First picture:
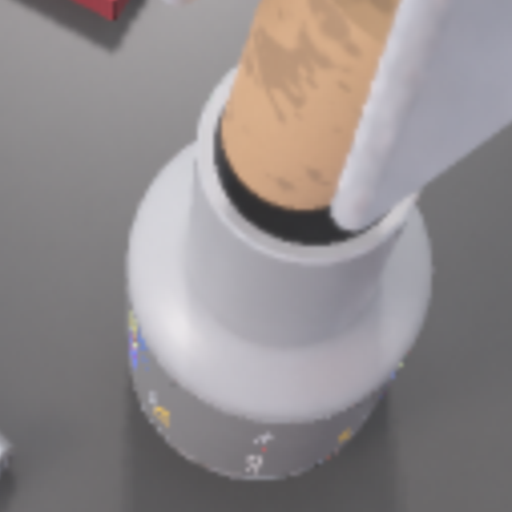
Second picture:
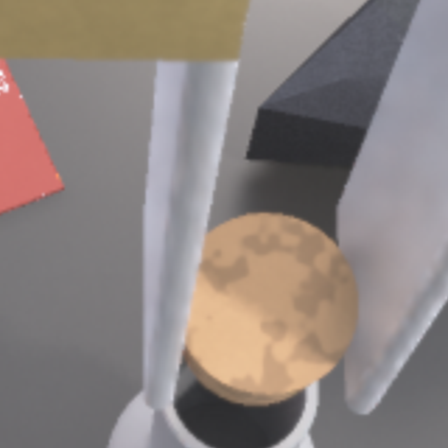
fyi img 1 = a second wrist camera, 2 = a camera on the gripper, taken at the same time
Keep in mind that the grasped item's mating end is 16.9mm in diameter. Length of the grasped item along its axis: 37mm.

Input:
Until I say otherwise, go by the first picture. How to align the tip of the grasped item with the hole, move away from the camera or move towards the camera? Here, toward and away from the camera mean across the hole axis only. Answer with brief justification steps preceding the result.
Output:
The first picture: tip at (297, 135), hole at (311, 149)
The second picture: tip at (245, 348), hole at (238, 388)
Let g be the gap along the axis, d the offset away from the first picture's camera, and s the offset to the right in the first picture
s ≈ -1.5 mm
In the first picture it looks 0.8 mm out along the axis: 0.29 g + 0.96 d + 0.01 s = 0.8
In the second picture it looks 4.8 mm out along the axis: 0.3 g - 0.52 d - 0.8 s = 4.8
Solving: g = 8.8 mm, d = -1.8 mm
Answer: Away
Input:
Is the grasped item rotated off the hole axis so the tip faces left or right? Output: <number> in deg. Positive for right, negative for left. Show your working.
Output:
Tip at (297, 135)
20 mm back along its center line: (363, 42)
If it were straight, that would be at (316, 60)
The difference has a component of 41.5 px right
At about 13.2 px/mm, that's 41.5 / 13.2 = 3.1 mm
Its upper end leans asin(3.1 / 20) = 9° that way, so its tip points left
Answer: -9
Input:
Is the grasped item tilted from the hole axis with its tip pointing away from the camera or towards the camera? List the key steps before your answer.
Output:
Tip at (297, 135)
20 mm back along its center line: (363, 42)
If it were straight, that would be at (316, 60)
The difference has a component of 30.5 px away from the camera
At about 12.35 px/mm, that's 30.5 / 12.35 = 2.5 mm
Its upper end leans asin(2.5 / 20) = 7° that way, so its tip points towards the camera
Answer: Towards
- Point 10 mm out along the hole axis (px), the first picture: (320, 116)
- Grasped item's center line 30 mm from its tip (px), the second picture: (261, 313)
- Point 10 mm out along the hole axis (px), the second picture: (246, 364)
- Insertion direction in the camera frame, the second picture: [0.00, 0.37, 0.93]
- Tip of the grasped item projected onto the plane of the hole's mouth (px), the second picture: (238, 370)
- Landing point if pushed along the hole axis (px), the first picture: (290, 164)
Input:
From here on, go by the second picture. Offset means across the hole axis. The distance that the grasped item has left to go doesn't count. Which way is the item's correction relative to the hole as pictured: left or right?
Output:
Right
